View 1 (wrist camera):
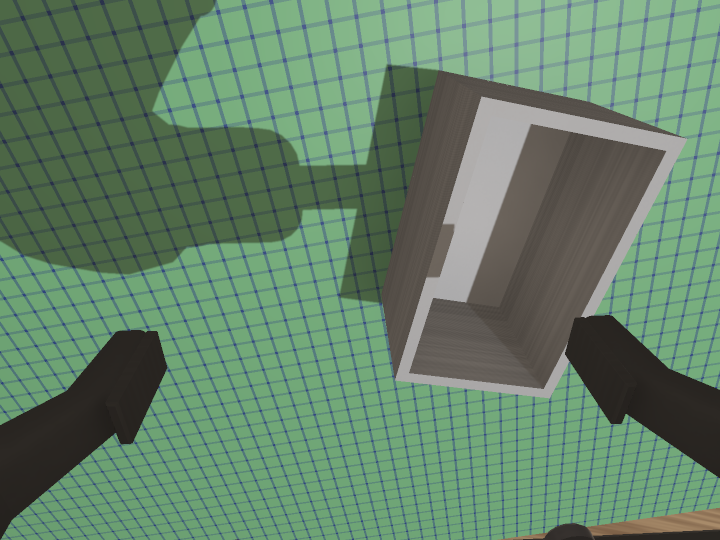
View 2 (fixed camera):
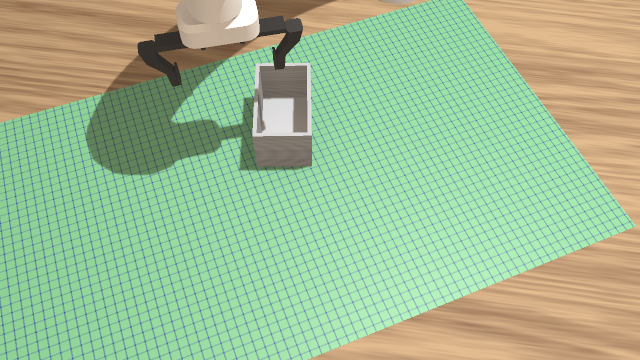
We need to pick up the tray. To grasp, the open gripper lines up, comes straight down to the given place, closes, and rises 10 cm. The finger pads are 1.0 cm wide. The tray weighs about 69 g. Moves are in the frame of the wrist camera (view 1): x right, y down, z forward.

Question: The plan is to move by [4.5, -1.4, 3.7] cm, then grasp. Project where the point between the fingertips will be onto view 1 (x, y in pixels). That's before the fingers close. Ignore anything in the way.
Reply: [518, 277]

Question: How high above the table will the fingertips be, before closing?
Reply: 5.8 cm

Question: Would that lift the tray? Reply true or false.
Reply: false

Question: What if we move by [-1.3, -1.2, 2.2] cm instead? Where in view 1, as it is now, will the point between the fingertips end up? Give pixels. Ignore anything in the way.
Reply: [318, 284]

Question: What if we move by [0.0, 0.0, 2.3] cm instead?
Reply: [367, 328]

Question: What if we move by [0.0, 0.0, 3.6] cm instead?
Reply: [366, 323]

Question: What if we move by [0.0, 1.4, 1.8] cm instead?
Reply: [367, 386]
